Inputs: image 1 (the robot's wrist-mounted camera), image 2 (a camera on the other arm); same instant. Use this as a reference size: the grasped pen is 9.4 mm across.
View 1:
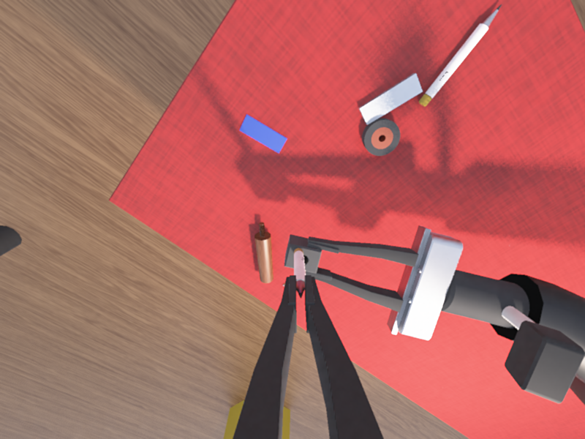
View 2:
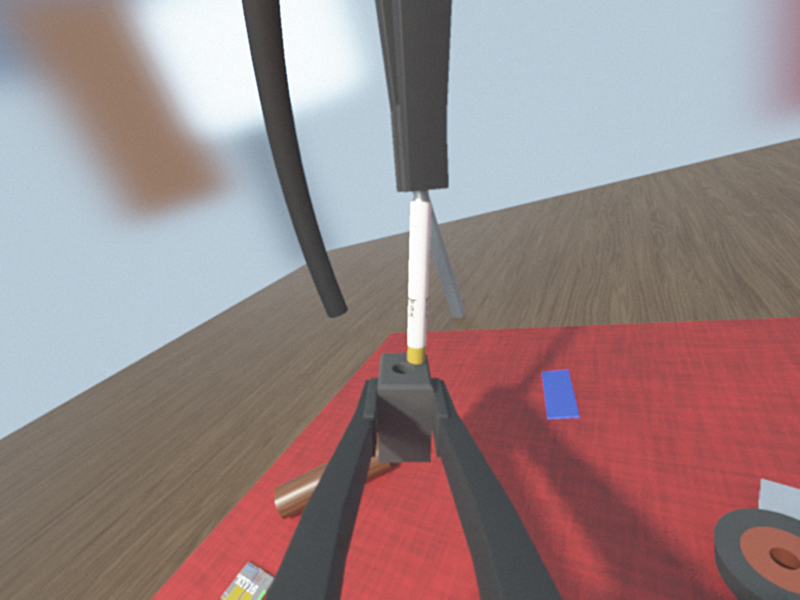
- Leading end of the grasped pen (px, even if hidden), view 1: (298, 252)
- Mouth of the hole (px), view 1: (303, 260)
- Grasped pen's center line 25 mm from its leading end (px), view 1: (298, 260)
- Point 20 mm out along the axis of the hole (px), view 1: (304, 267)
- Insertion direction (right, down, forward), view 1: [0.01, -0.17, 0.99]
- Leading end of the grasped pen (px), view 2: (416, 361)
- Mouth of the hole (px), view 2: (402, 368)
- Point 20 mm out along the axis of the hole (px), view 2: (402, 331)
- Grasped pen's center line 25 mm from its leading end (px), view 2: (417, 316)
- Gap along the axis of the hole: 0.2 mm
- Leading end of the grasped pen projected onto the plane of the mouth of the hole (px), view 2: (416, 361)
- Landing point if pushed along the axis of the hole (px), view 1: (298, 252)
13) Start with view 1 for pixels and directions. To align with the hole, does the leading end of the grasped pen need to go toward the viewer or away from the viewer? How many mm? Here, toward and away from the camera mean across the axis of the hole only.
9.0 mm away
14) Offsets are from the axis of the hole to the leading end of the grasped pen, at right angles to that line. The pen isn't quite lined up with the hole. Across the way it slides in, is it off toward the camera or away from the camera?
toward
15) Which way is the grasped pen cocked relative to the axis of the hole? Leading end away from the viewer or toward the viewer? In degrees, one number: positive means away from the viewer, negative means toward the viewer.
+1
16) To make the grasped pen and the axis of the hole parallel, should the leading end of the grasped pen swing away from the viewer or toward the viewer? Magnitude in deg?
1° toward
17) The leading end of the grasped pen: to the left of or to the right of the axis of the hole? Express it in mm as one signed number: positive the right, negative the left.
-4.2
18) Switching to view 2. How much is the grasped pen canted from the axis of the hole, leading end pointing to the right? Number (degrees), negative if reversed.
-1
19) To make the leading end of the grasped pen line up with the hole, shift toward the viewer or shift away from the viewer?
Toward
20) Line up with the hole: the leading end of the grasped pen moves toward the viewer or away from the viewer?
Toward
